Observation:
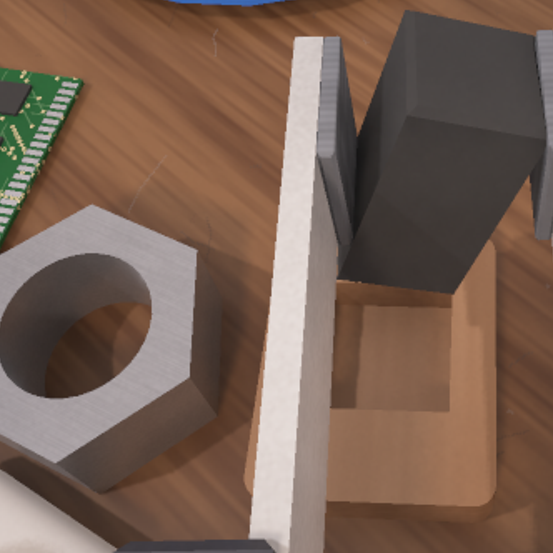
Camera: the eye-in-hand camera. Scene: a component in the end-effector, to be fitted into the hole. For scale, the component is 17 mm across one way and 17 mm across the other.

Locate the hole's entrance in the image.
[385, 344]
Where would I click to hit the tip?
[394, 239]
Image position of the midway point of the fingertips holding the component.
[440, 86]
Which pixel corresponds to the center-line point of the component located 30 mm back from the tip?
[457, 109]
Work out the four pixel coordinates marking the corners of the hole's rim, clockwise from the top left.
[326, 281], [452, 285], [449, 412], [312, 407]
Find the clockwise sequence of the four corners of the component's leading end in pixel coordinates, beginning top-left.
[345, 190], [441, 204], [445, 291], [342, 277]
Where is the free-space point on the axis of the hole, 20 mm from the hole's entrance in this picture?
[376, 295]
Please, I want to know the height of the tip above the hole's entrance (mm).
27 mm
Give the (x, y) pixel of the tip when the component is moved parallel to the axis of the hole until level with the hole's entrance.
[403, 312]
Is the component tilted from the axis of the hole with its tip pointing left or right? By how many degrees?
Left, 19°
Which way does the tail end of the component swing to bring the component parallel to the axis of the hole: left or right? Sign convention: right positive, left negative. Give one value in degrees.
-19
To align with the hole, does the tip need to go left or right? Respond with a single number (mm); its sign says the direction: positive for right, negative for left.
-4
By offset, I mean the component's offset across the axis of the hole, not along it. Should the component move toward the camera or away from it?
toward
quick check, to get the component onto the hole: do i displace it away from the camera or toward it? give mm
toward the camera, 5 mm
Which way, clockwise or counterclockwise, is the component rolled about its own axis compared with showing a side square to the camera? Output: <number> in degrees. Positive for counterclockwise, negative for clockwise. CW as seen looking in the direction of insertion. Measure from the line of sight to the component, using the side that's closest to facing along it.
22
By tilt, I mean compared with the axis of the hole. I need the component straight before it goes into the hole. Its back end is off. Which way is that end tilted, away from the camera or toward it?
Away from the camera.
